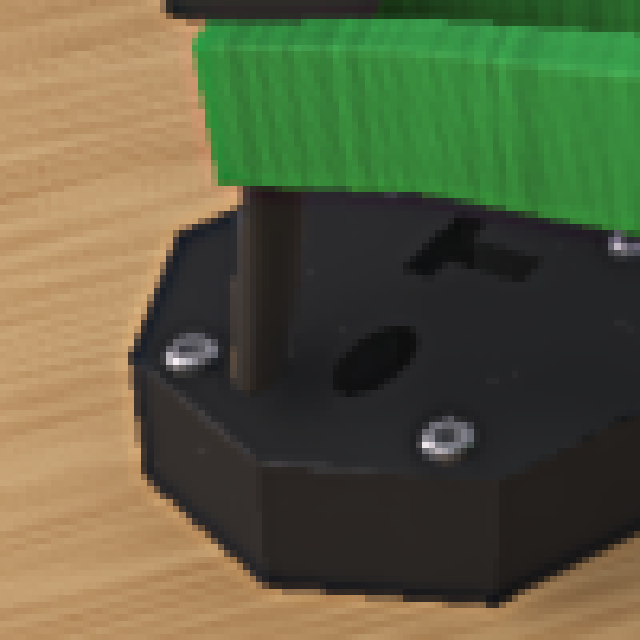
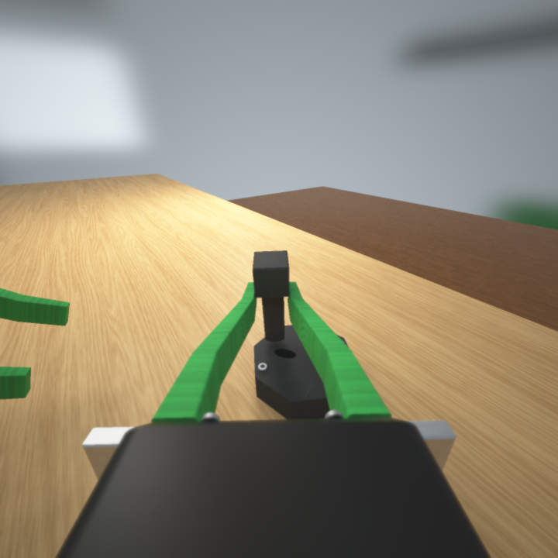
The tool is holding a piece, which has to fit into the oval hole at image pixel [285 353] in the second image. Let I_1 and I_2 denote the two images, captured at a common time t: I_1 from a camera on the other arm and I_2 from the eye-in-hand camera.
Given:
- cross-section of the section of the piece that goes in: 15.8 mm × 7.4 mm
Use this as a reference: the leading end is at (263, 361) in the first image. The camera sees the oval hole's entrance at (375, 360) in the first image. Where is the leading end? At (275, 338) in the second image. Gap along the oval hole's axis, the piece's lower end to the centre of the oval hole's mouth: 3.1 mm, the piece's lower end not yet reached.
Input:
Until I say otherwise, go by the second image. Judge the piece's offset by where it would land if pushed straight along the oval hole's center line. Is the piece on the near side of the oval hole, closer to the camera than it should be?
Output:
No
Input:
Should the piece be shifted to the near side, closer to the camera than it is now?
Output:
Yes
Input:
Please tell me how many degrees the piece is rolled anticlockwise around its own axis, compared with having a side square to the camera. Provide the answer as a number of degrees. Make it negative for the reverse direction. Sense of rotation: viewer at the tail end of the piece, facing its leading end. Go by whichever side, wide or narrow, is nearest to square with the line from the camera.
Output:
-1
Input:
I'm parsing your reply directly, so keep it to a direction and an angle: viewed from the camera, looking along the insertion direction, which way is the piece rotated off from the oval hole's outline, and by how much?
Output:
counterclockwise 18°
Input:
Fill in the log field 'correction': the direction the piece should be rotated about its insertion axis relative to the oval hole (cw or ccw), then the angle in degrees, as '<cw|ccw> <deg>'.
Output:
cw 18
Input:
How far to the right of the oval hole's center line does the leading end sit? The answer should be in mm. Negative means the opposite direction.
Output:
-8
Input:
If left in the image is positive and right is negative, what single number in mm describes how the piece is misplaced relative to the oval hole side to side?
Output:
+8 mm
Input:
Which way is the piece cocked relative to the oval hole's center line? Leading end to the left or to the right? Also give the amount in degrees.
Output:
Right, 1 degree
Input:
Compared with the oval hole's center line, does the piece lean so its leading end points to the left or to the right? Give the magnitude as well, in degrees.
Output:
Right, 1 degree
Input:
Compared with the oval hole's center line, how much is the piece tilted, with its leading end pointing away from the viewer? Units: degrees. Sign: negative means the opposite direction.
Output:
7
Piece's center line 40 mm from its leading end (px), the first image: (279, 80)
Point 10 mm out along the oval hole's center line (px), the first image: (373, 294)
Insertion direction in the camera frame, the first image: [0.05, 0.68, 0.73]
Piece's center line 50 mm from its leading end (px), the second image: (272, 289)
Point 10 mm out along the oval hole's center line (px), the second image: (285, 343)
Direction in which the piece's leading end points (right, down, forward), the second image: [0.03, 0.81, 0.58]
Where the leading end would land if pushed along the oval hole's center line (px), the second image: (275, 341)
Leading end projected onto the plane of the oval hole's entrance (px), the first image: (264, 381)
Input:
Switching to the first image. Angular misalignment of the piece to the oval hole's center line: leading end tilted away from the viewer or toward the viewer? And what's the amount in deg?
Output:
Away, 3 degrees
